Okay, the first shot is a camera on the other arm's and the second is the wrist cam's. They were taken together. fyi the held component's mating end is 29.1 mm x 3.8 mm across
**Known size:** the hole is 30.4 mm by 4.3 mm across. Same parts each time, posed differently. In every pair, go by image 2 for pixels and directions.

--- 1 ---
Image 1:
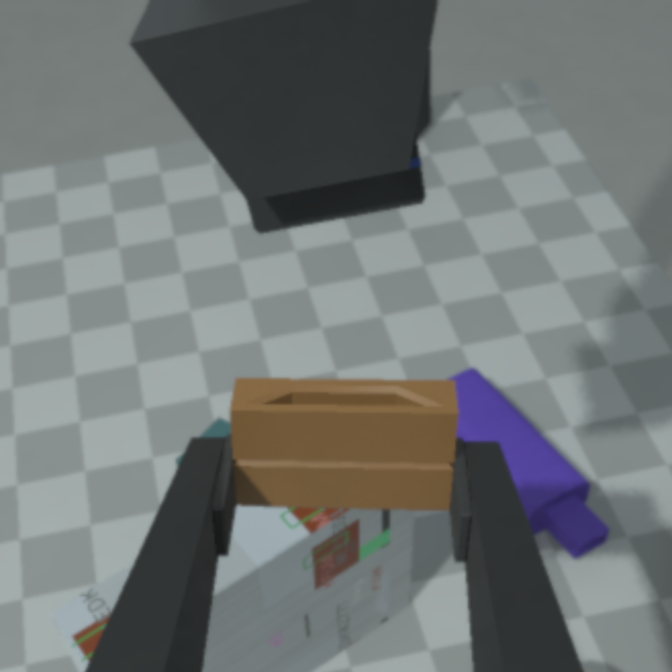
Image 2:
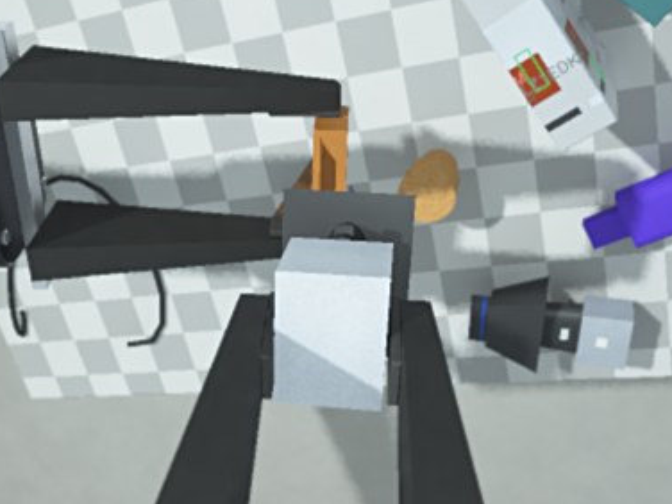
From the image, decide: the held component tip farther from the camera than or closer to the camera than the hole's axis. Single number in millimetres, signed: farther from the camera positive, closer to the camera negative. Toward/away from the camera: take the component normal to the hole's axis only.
-1

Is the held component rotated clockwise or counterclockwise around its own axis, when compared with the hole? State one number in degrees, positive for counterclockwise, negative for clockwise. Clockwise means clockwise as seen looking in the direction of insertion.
0

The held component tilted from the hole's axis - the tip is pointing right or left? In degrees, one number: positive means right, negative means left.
4

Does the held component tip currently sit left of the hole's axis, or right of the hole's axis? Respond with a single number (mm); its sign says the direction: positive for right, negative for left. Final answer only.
9

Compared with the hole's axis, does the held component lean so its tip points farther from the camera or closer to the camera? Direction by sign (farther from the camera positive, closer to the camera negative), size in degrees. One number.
11

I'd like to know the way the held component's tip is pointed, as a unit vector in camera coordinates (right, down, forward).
[0.16, -0.36, 0.92]

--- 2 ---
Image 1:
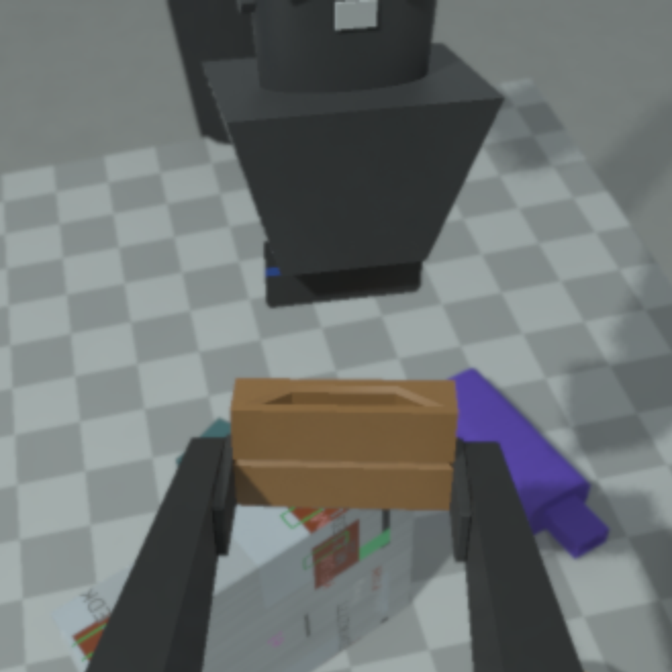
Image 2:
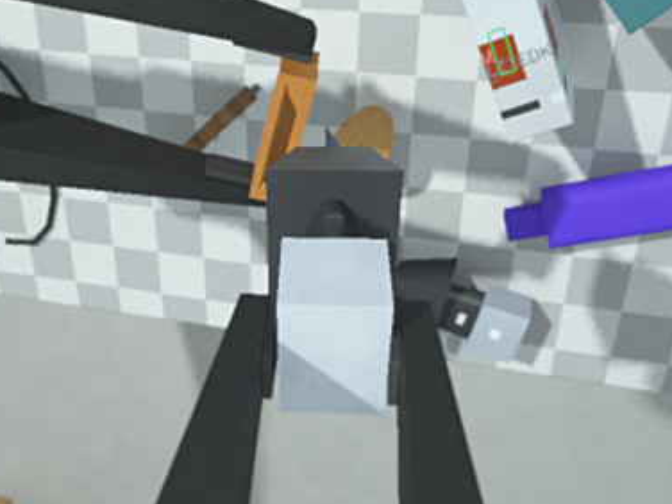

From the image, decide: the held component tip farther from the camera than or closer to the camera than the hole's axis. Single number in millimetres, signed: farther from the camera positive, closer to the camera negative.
2

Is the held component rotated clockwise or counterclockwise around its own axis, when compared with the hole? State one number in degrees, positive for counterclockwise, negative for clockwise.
14

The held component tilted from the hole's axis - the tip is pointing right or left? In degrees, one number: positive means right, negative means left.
-1

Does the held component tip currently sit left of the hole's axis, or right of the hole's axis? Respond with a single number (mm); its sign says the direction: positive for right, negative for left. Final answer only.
15

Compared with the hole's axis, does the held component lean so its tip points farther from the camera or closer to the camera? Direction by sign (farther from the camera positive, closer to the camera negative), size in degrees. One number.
0

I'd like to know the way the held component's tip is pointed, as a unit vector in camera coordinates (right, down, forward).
[0.06, -0.61, 0.79]

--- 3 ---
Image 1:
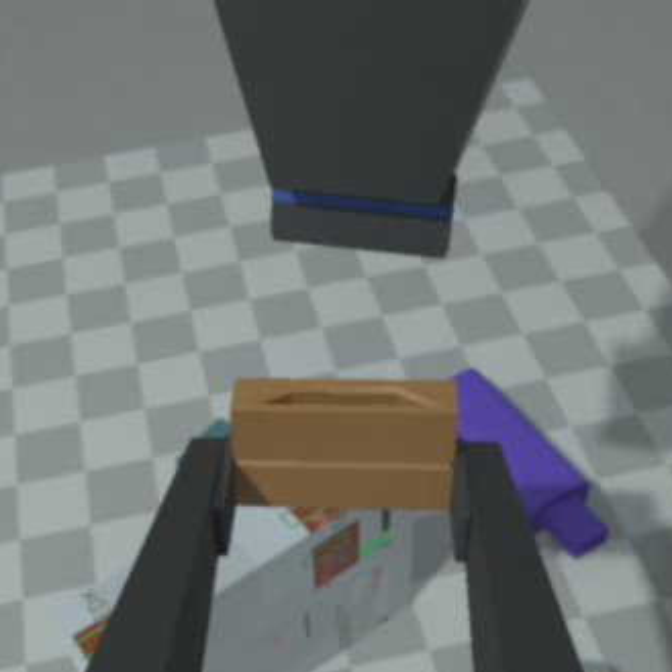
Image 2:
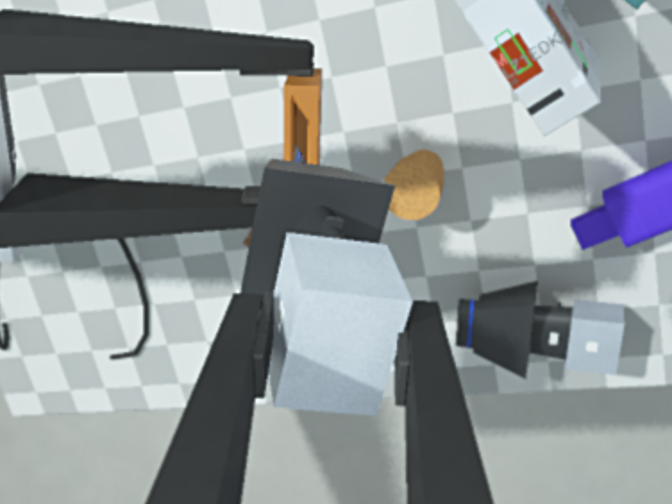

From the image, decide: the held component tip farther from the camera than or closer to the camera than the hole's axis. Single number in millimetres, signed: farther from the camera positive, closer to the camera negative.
2

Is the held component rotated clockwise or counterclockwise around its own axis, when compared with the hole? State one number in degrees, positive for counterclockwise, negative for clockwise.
-11

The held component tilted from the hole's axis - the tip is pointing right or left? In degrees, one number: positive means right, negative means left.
-12

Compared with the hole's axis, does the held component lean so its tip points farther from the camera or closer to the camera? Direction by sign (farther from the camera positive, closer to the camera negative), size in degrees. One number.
-1

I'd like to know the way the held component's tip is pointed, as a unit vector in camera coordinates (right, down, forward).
[-0.09, -0.54, 0.84]

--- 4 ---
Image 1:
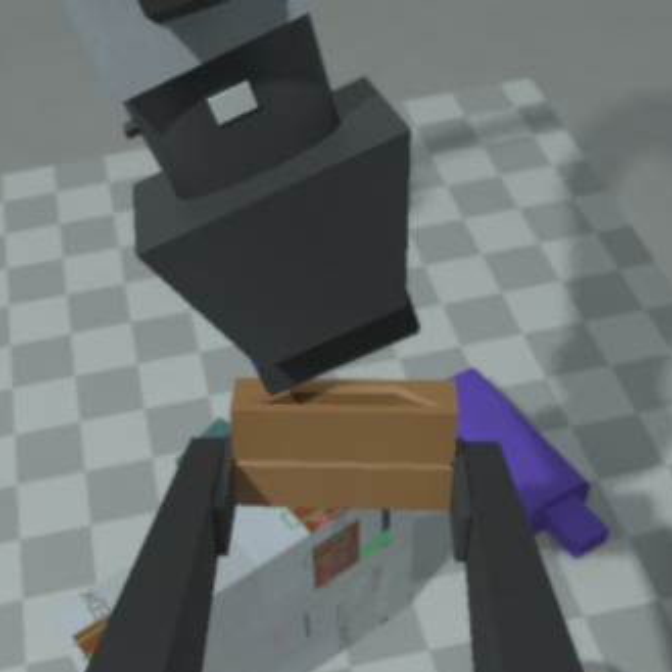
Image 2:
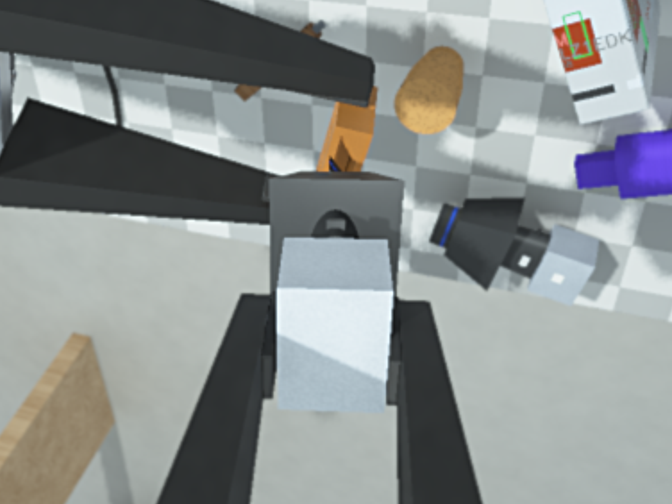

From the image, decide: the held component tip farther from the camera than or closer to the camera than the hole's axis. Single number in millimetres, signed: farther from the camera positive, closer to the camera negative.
0

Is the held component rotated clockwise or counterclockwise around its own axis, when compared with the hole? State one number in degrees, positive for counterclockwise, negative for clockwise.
13

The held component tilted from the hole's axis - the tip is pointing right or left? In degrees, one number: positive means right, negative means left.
-3

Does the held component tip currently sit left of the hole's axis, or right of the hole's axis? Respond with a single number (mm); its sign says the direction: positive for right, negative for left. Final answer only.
0

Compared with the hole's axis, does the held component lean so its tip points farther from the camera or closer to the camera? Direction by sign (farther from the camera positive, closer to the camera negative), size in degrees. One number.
20

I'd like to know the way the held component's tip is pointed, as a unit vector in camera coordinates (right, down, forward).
[0.08, -0.50, 0.87]

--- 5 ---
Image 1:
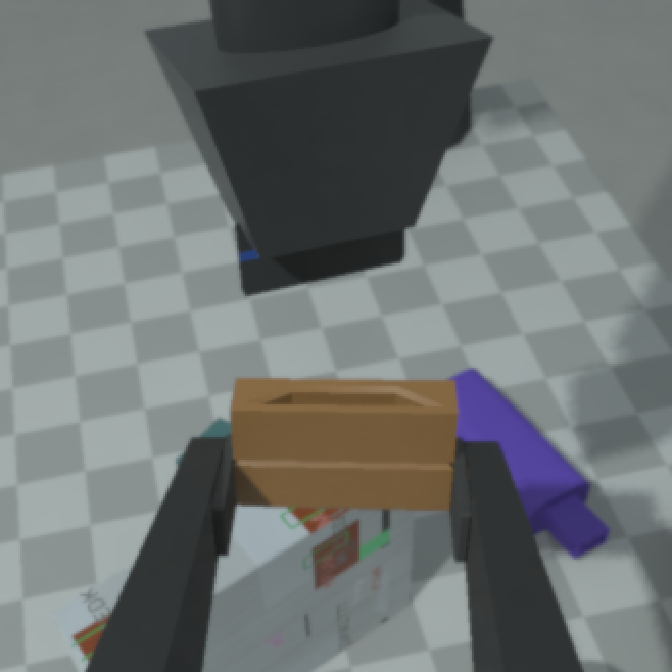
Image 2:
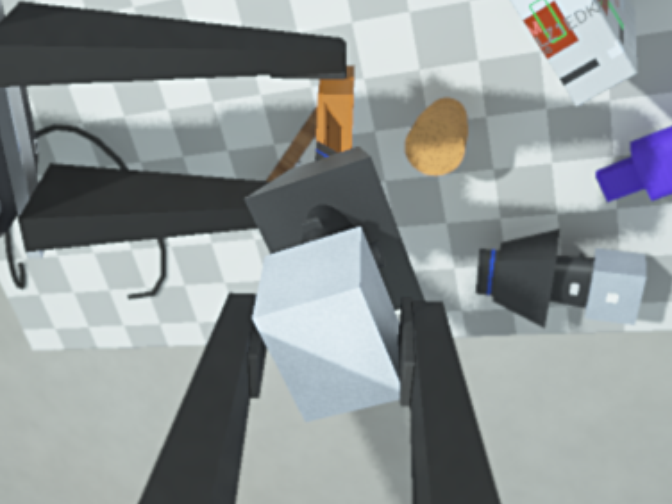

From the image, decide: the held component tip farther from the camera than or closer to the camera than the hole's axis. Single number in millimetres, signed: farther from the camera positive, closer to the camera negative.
-4

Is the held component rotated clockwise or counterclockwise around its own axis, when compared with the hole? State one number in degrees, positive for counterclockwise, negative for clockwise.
22

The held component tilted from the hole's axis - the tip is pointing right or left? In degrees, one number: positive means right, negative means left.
0

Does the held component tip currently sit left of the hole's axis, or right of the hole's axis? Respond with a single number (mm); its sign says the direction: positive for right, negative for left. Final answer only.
3

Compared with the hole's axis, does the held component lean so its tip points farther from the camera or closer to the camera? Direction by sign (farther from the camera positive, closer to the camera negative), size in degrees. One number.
2

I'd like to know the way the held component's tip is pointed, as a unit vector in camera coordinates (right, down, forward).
[0.10, -0.57, 0.81]

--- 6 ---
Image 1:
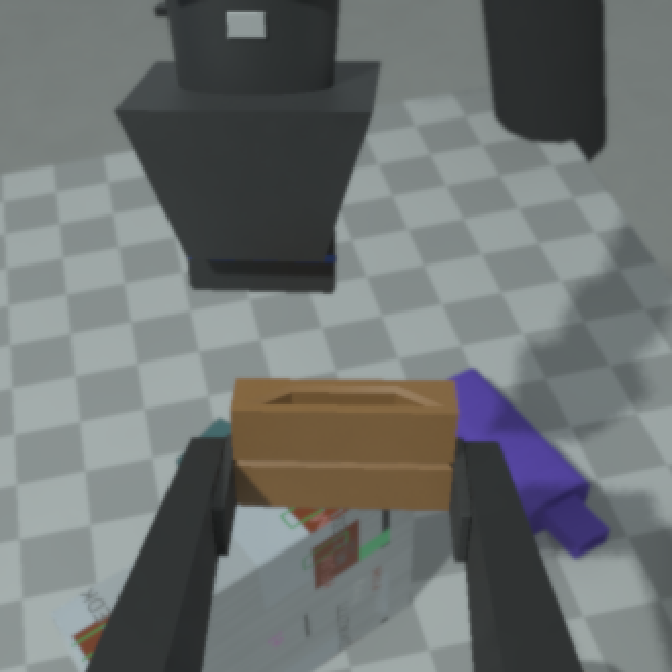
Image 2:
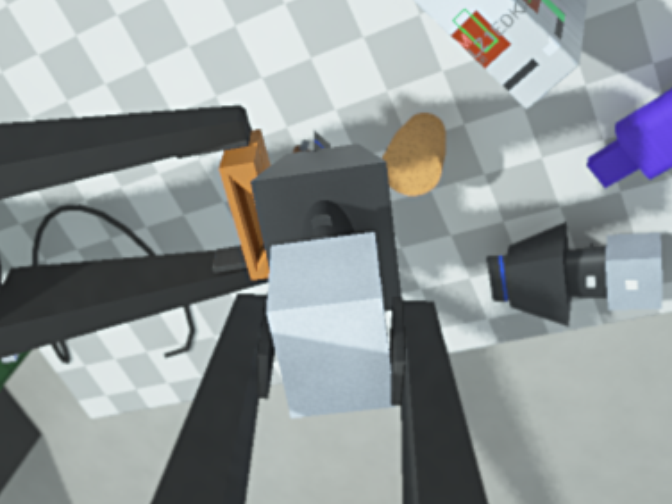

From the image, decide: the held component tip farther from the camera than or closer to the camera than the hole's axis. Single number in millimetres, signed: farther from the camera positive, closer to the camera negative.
-25

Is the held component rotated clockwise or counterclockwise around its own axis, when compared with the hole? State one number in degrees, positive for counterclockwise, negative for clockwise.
-3

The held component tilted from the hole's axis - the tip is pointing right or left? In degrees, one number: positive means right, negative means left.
-3

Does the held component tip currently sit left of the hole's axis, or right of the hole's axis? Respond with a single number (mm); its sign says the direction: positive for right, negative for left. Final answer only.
20

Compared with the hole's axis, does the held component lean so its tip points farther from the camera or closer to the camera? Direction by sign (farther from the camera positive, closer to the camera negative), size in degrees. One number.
1

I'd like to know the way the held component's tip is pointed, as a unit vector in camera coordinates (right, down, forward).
[0.04, -0.61, 0.79]
